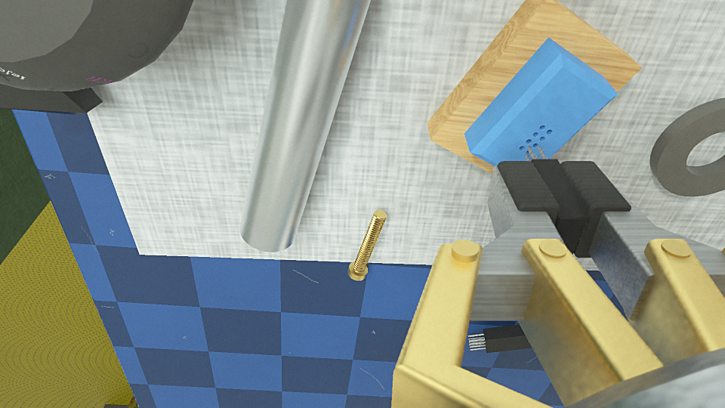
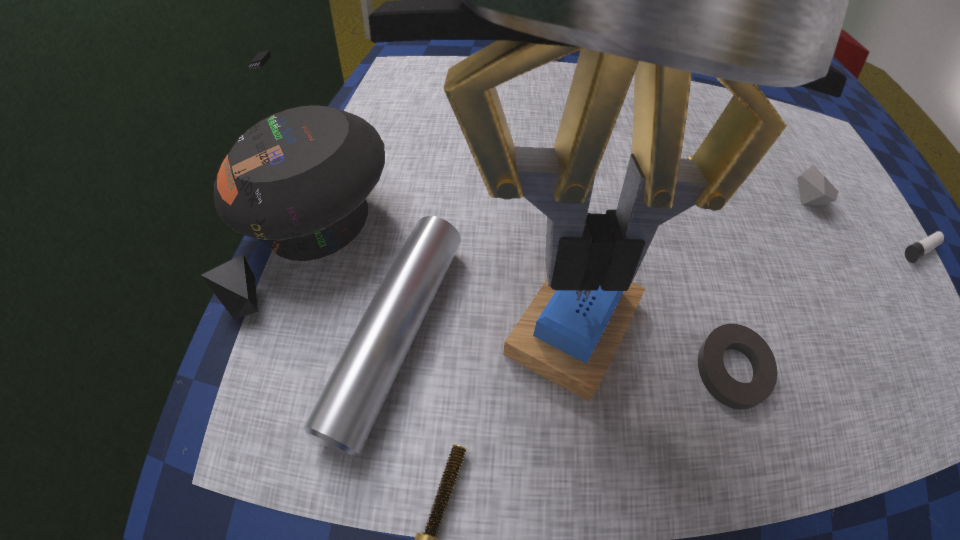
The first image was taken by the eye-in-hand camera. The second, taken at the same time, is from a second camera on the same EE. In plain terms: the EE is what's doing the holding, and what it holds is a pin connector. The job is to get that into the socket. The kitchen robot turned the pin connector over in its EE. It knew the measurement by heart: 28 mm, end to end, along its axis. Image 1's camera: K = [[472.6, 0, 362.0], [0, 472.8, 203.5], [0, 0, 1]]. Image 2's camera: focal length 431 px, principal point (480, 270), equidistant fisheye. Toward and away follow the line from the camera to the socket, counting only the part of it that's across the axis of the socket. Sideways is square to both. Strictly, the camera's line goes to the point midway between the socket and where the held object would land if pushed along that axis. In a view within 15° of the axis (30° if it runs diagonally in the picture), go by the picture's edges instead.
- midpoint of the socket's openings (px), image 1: (535, 140)
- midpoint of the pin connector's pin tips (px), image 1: (530, 159)
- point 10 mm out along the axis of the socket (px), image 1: (546, 162)
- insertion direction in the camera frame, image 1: [0.00, -0.65, 0.76]
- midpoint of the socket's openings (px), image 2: (586, 304)
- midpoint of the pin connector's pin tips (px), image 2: (580, 289)
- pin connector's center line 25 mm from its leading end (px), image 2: (597, 236)
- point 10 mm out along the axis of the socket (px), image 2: (592, 287)
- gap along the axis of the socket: 8.8 mm
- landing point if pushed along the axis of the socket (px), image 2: (575, 304)
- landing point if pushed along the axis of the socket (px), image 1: (521, 140)

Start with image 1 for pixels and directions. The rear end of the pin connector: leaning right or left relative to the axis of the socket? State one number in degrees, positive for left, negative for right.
0

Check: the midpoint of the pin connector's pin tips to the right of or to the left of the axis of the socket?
left

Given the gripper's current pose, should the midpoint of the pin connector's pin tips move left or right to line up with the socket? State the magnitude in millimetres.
right, 3.2 mm

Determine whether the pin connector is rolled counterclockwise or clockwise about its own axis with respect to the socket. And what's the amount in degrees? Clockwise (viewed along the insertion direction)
counterclockwise, 31°

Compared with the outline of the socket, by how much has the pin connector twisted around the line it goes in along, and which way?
Anticlockwise, 31°.
